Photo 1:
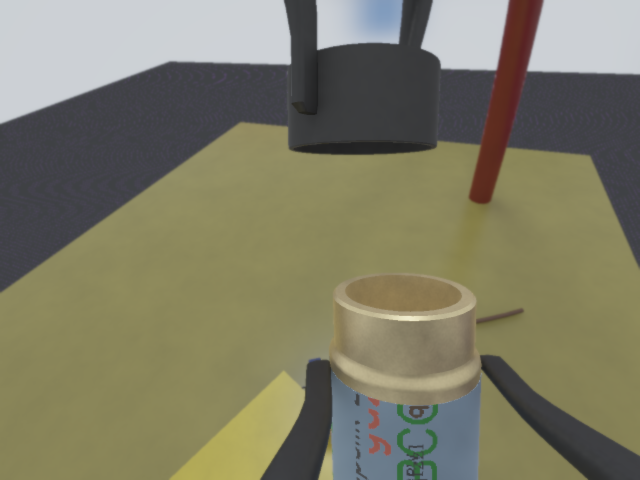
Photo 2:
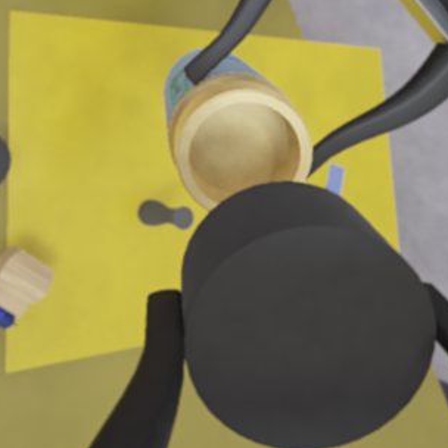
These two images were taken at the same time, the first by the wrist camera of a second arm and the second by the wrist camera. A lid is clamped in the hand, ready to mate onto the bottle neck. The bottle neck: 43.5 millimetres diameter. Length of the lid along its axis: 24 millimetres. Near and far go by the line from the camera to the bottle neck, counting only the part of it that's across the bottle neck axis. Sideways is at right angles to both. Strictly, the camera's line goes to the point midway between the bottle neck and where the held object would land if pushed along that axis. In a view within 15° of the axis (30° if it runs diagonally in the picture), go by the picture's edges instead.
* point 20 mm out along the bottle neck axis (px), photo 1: x=401, y=228
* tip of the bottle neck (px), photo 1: x=401, y=290
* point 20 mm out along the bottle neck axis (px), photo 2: x=257, y=180
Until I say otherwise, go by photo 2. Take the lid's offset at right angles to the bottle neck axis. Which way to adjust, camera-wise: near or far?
Near.
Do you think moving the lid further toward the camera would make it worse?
No
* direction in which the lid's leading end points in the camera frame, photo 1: [0.00, 0.99, 0.14]
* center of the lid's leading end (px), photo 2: x=280, y=276
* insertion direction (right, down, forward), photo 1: [0.03, 0.99, 0.14]
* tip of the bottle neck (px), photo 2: x=244, y=156
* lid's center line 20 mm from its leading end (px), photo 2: x=304, y=330
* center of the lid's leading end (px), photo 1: x=360, y=149
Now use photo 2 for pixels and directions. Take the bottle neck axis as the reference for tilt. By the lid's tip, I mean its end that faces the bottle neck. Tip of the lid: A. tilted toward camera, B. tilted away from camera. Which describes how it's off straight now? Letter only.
B
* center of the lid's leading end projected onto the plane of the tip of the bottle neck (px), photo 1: x=363, y=283
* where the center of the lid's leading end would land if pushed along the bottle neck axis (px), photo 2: x=246, y=198
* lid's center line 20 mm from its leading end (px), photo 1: x=361, y=85
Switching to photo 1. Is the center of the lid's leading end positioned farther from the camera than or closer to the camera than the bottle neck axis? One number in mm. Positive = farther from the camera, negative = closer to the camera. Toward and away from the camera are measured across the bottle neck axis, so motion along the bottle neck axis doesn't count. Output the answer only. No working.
6.9
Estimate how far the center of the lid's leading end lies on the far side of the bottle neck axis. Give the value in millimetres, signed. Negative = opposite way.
6.9
